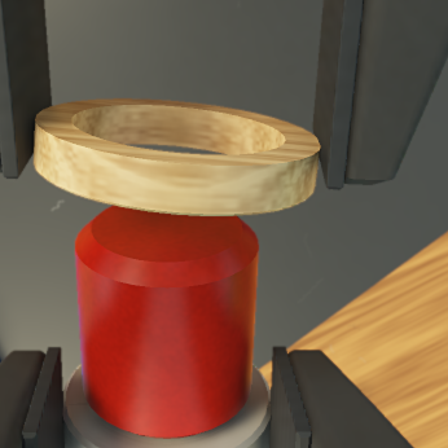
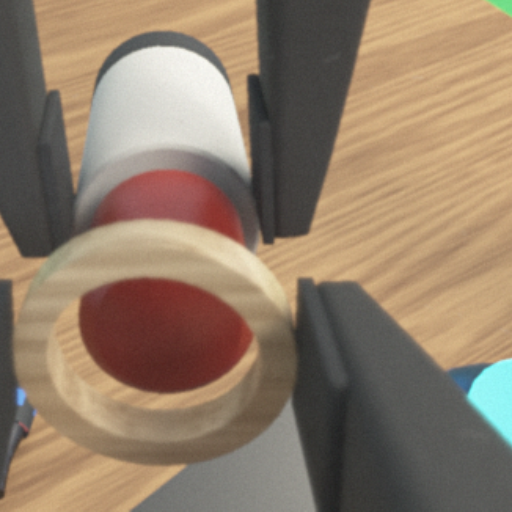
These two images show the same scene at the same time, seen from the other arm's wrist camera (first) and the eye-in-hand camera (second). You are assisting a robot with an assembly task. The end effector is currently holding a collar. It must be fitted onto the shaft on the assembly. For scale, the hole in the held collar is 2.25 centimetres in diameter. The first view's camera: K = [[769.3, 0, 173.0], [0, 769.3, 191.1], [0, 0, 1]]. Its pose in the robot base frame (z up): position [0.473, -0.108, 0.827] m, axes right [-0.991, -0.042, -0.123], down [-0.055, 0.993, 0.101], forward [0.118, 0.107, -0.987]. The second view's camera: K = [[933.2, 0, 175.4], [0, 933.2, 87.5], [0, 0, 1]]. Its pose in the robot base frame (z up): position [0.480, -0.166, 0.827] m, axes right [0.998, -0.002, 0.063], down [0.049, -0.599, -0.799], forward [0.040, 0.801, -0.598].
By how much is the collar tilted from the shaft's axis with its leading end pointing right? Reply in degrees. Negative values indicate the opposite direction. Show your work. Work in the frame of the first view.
Leading end at (174, 170)
10 mm back along its center line: (183, 77)
If it were straight, that would be at (174, 79)
The difference has a component of 8.7 px right
At about 9.74 px/mm, that's 8.7 / 9.74 = 0.9 mm
Its rear end leans asin(0.9 / 10) = 5° that way, so its leading end points left
So: -5
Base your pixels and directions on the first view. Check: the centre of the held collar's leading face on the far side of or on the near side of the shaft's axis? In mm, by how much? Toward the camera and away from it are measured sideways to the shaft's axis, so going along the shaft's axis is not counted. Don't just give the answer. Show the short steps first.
The first view: leading end at (174, 170), shaft at (166, 225)
The second view: leading end at (157, 332), shaft at (167, 328)
Let g be the gap along the axis, d the offset away from the first view's camera, and s the offset to the right in the first view
s ≈ 0.8 mm
In the first view it looks 5.9 mm out along the axis: 0.9 g + 0.44 d = 5.9
In the second view it looks 0.4 mm out along the axis: 0.56 g + 0.83 d + 0.05 s = 0.4
Solving: g = 9.5 mm, d = -6.0 mm
So: 6.0 mm to the near side
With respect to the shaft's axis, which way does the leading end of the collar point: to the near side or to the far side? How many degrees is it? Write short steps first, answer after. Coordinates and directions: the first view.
Leading end at (174, 170)
10 mm back along its center line: (183, 77)
If it were straight, that would be at (174, 79)
The difference has a component of 2.9 px to the far side
At about 2.59 px/mm, that's 2.9 / 2.59 = 1.1 mm
Its rear end leans asin(1.1 / 10) = 6° that way, so its leading end points to the near side
So: 6° to the near side
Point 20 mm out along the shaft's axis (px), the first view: (166, 60)
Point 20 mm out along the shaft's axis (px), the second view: (170, 442)
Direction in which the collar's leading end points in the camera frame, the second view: [0.06, -0.44, 0.90]
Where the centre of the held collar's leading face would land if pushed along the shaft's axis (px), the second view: (157, 286)
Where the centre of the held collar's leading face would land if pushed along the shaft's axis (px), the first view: (174, 249)
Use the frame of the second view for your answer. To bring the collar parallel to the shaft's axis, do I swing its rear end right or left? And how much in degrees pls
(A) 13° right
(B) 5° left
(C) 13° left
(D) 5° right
D
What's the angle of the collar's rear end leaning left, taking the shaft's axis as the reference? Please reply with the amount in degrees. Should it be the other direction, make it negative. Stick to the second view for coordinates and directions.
5
